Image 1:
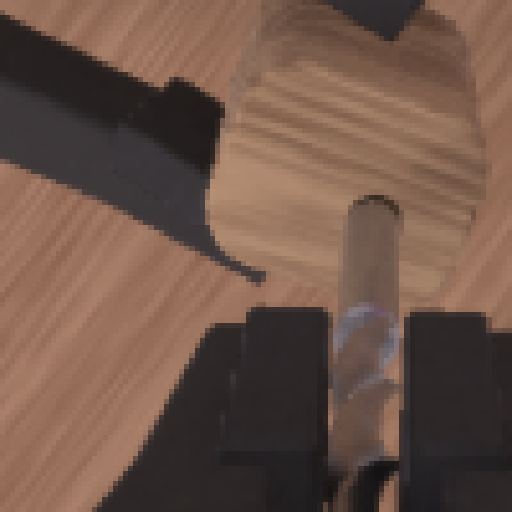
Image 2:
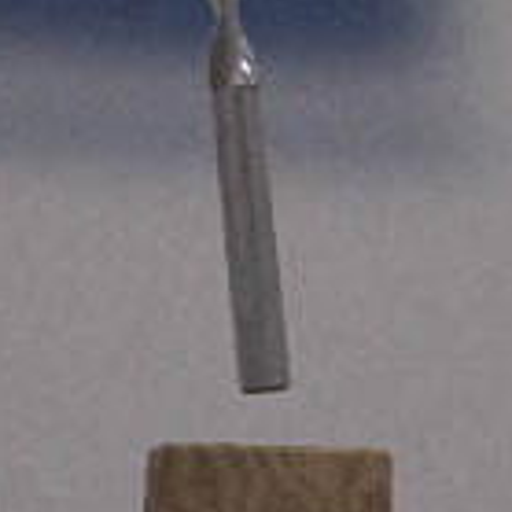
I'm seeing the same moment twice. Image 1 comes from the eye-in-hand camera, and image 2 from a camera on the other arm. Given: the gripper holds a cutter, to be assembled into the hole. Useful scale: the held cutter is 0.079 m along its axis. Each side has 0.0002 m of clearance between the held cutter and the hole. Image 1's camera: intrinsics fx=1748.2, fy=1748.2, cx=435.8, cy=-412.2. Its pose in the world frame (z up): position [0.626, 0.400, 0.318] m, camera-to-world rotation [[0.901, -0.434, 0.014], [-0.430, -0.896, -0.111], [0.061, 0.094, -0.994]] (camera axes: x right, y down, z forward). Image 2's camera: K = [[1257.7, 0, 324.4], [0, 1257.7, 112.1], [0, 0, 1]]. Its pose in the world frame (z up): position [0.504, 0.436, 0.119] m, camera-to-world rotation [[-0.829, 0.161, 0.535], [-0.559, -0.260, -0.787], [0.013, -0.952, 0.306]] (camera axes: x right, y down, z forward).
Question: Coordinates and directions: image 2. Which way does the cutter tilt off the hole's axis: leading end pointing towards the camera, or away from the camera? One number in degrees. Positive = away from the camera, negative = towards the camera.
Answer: 5
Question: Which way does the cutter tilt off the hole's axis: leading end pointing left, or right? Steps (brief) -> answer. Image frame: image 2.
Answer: Leading end at (265, 392)
30 mm back along its center line: (239, 134)
If it were straight, that would be at (273, 138)
The difference has a component of 33.8 px left
At about 8.38 px/mm, that's 33.8 / 8.38 = 4.0 mm
Its back end leans asin(4.0 / 30) = 8° that way, so its leading end points right
Answer: Right
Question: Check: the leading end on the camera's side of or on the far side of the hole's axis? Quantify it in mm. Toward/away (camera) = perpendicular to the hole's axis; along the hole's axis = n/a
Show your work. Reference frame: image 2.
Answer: Image 2: leading end at (265, 392), hole at (280, 450)
Image 1: leading end at (371, 227), hole at (374, 221)
Let g be the gap along the axis, d the offset away from image 2's camera, and s the offset to the right in image 2
s ≈ -1.9 mm
In image 2 it looks 6.4 mm out along the axis: 1.0 g - 0.03 d = 6.4
In image 1 it looks -0.4 mm across the axis (right is positive): 0.88 d - 0.48 s = -0.4
Solving: g = 6.4 mm, d = -1.5 mm
Answer: 1.5 mm to the camera's side
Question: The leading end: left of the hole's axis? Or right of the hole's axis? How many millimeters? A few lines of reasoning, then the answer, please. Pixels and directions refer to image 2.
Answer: Leading end at (265, 392), hole at (280, 450)
Gap along the axis ≈ 6.4 mm
Pushed straight in, it lands at (264, 450)
Its miss has a component of 16.6 px left
Scale that way ≈ 8.86 px/mm
Offset = 16.6 / 8.86 = 1.9 mm
Answer: 1.9 mm left
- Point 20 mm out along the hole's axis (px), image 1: (375, 308)
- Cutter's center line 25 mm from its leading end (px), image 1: (368, 302)
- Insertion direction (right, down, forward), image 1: [-0.04, -0.09, 1.00]
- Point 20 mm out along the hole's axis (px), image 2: (285, 275)
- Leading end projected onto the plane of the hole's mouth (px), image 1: (371, 202)
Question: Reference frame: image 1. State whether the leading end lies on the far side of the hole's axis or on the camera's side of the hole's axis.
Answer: Camera's side
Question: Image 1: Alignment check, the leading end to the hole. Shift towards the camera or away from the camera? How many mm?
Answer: 2.4 mm away
